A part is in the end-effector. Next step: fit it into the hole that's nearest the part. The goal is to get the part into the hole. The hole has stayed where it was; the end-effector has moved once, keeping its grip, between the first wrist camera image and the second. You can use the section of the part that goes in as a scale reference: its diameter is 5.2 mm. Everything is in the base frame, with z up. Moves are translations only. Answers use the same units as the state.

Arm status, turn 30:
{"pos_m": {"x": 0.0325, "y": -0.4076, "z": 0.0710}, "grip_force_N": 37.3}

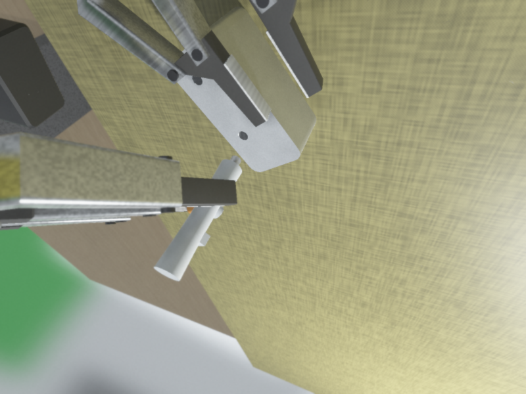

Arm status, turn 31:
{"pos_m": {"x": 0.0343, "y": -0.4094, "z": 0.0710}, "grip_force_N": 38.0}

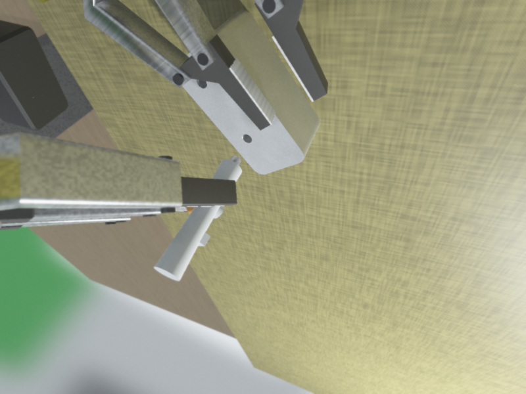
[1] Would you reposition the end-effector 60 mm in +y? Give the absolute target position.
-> {"x": 0.0343, "y": -0.3494, "z": 0.0710}
